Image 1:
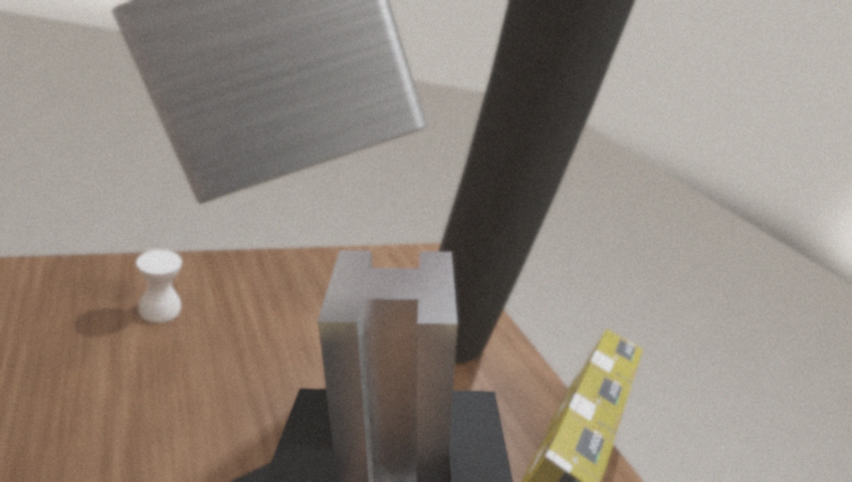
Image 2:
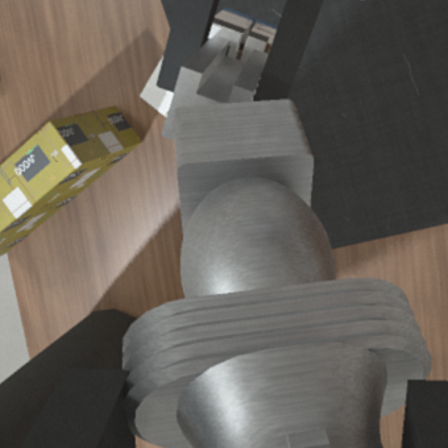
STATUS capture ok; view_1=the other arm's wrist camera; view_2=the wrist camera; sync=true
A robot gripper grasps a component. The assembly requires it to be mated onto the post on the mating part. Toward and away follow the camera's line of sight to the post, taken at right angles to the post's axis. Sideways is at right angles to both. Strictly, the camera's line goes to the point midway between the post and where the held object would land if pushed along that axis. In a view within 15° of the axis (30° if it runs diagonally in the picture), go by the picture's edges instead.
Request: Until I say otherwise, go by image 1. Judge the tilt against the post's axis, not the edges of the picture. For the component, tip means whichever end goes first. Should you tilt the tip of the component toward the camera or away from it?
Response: away
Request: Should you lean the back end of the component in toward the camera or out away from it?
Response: toward
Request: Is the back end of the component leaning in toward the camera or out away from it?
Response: away
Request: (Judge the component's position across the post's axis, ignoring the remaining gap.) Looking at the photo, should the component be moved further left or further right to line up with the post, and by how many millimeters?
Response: Further right, 10.2 mm
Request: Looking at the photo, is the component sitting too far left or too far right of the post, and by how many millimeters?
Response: Too far left, 10.2 mm
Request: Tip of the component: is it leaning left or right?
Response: Right.
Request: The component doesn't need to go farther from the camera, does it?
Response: No, it doesn't.
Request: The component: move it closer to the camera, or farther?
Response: Closer
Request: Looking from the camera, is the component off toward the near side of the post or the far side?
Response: Far side
